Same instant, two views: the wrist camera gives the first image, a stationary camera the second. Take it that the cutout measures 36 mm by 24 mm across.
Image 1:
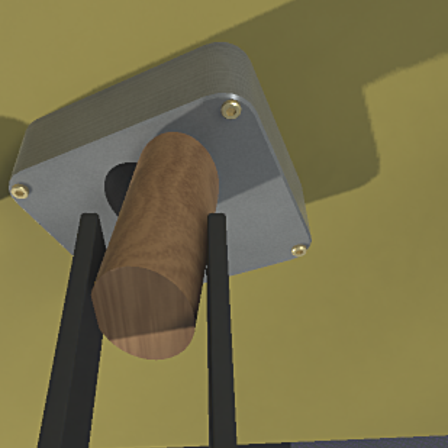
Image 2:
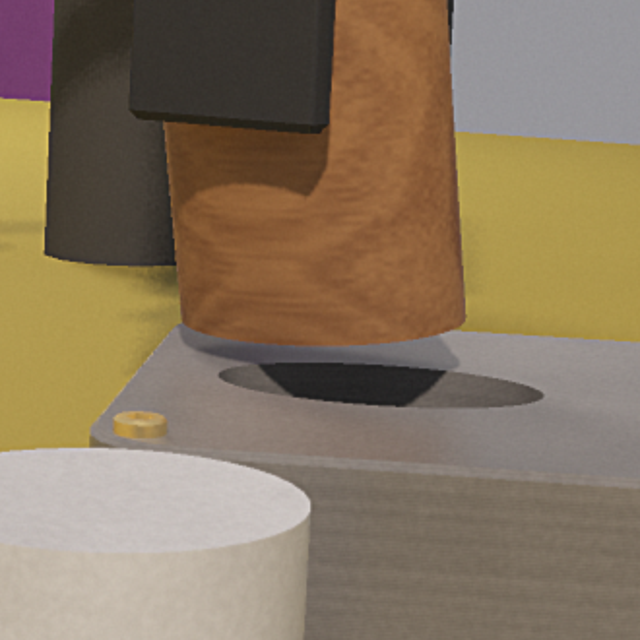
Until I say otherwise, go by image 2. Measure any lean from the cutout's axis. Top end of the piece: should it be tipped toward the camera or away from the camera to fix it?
away
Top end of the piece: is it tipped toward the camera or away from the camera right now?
toward
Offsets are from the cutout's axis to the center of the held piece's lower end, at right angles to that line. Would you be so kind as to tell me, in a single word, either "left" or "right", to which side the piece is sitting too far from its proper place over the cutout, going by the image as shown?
left
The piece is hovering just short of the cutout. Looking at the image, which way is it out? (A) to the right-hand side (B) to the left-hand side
B
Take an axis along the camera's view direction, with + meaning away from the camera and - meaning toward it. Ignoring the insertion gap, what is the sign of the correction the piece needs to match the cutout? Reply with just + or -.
-
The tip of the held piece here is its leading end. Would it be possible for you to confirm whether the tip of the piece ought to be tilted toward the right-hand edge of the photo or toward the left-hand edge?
It ought to be tilted toward the left-hand edge.
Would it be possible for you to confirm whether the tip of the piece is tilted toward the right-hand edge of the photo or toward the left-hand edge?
It is tilted toward the right-hand edge.
